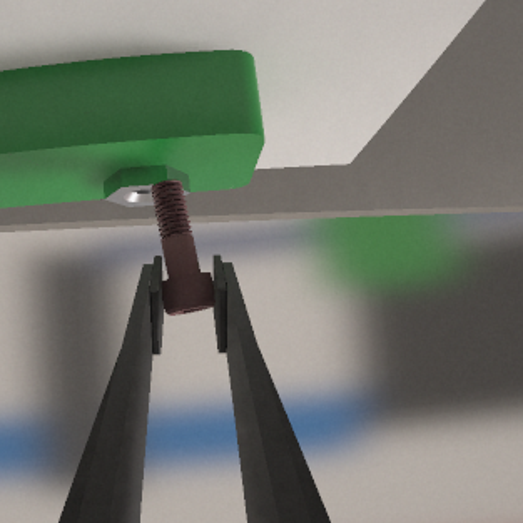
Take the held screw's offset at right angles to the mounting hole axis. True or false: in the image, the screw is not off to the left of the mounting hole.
True
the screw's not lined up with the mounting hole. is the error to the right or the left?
to the right
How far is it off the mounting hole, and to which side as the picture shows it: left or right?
5.0 mm to the right
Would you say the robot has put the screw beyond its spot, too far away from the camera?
No
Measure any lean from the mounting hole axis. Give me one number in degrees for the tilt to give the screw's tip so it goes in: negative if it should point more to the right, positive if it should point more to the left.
-6.9°
